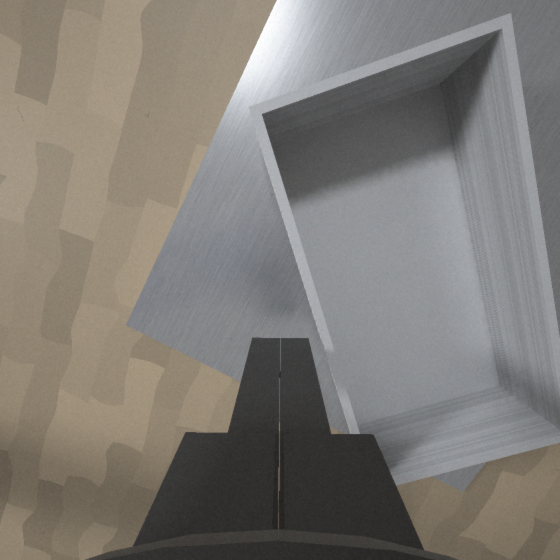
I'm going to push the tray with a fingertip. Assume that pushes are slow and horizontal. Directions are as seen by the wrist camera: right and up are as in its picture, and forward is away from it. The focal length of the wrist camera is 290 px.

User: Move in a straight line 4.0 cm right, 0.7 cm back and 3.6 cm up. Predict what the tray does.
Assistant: It slides, and turns clockwise by about 15° (seen from above).
